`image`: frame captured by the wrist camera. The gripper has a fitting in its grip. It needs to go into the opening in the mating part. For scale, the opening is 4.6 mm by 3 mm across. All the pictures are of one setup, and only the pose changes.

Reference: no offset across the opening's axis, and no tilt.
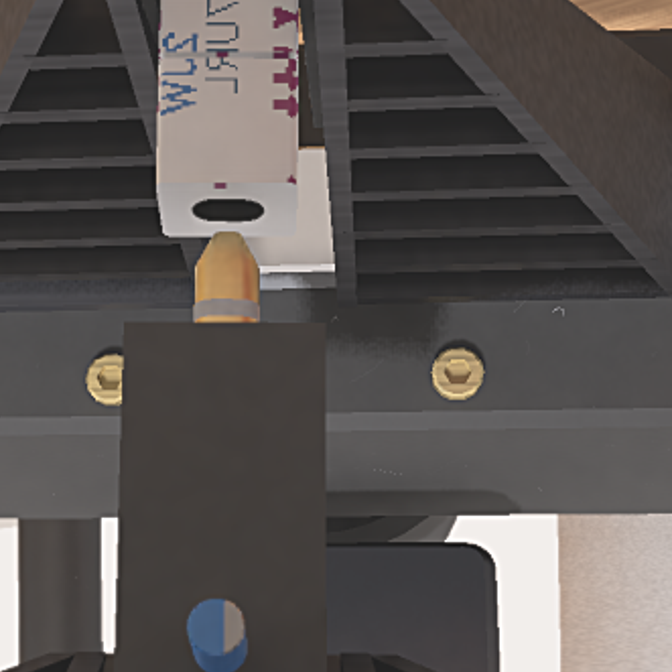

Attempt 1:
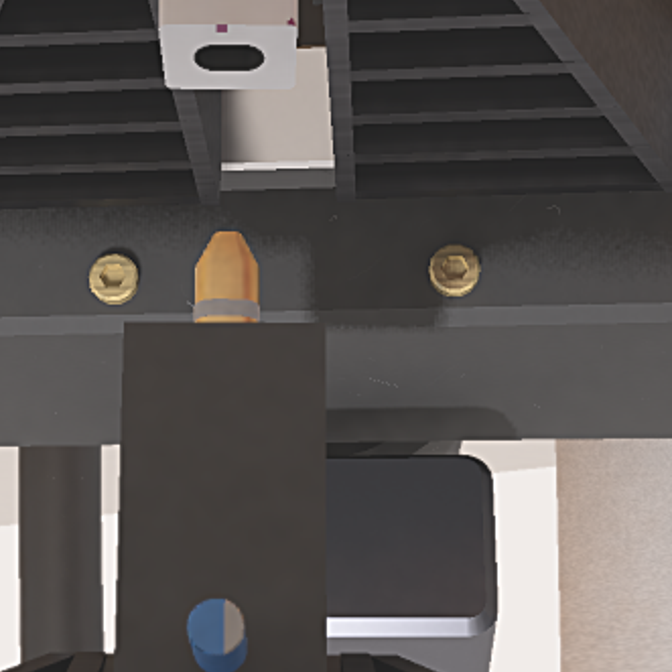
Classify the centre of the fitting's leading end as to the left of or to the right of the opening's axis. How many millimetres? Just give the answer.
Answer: 0.1 mm right

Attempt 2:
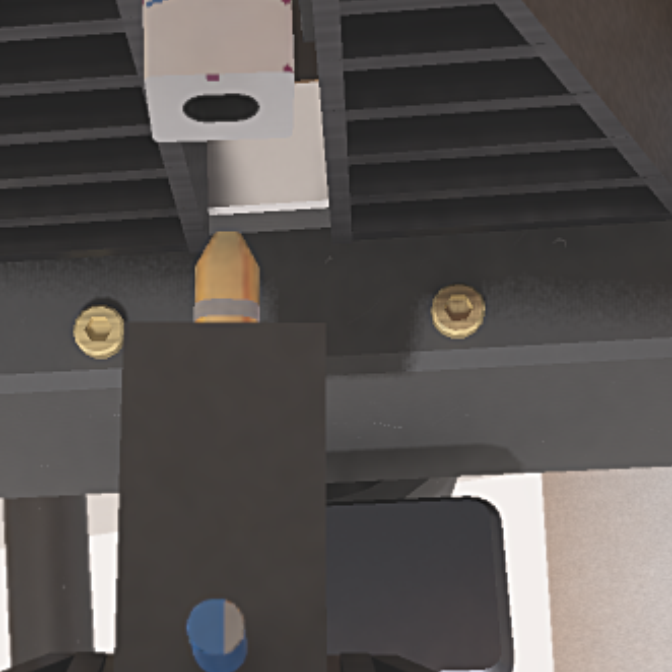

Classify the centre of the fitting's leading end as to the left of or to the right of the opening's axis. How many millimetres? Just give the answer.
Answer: 0.2 mm right

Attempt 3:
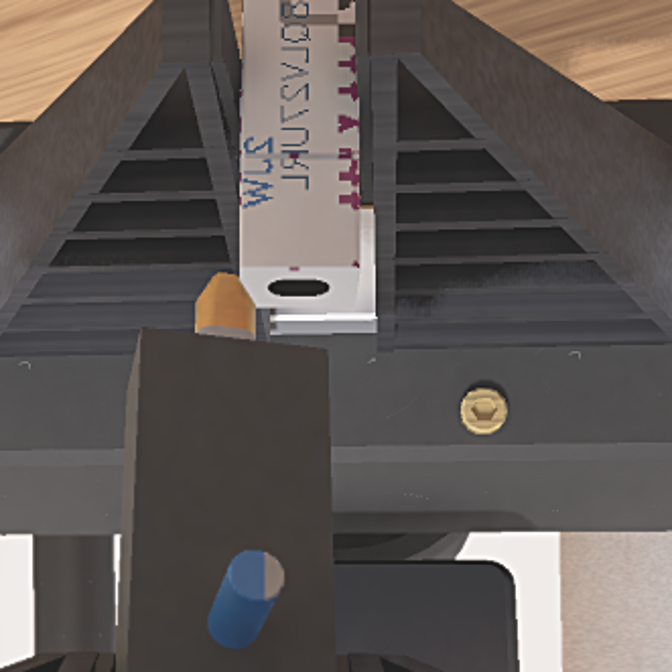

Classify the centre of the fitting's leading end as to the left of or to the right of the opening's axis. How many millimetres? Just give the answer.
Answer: 5.1 mm left

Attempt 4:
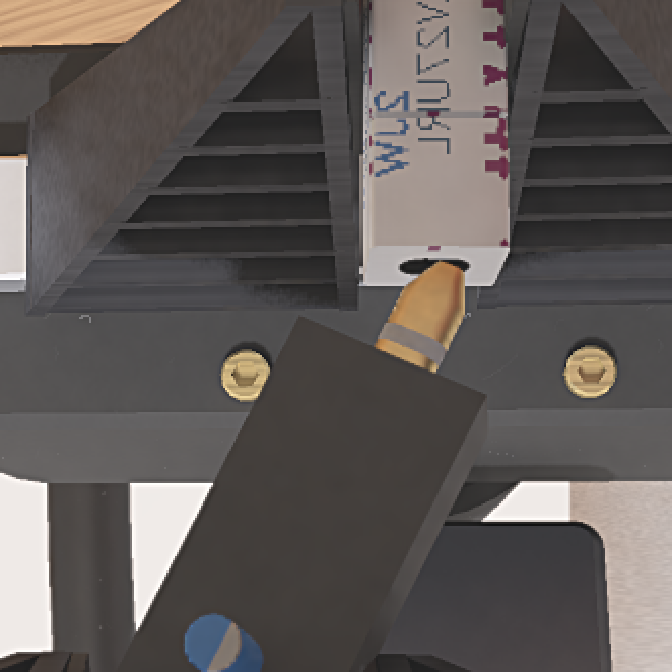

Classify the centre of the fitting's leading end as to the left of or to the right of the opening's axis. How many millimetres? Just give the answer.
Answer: 1.0 mm right

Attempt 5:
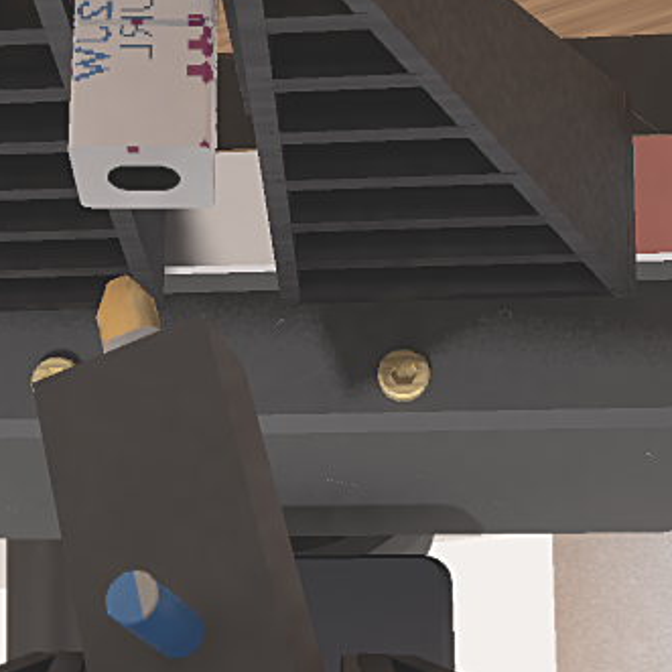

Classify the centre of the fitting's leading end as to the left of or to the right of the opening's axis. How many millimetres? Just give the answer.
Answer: 1.4 mm left

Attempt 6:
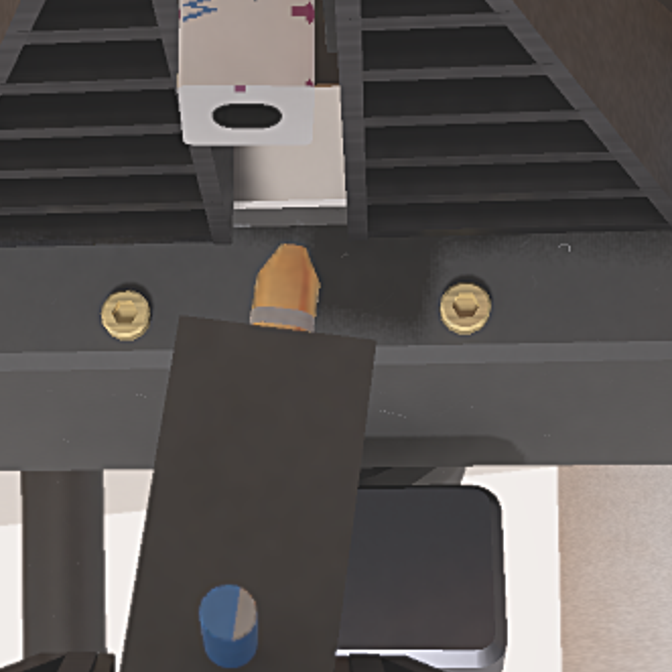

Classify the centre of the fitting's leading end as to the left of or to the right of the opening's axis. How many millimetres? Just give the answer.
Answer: 3.0 mm right

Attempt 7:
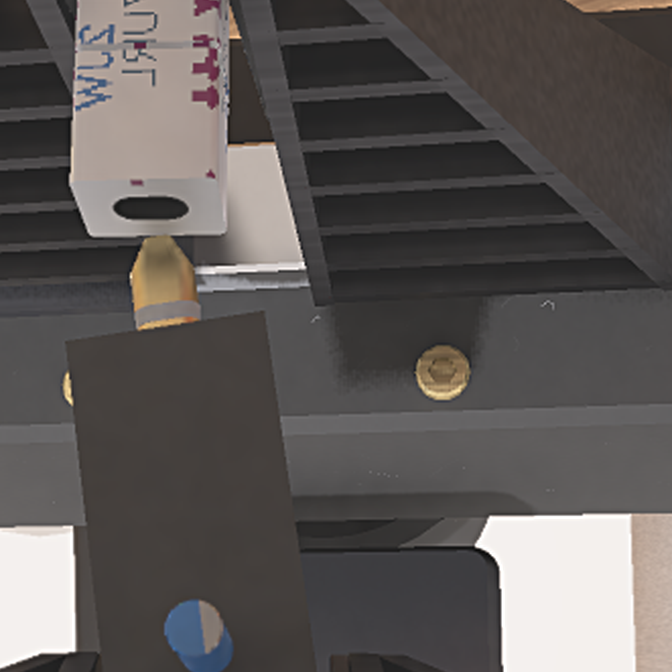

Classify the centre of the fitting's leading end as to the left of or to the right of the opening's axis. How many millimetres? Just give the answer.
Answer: 0.5 mm right
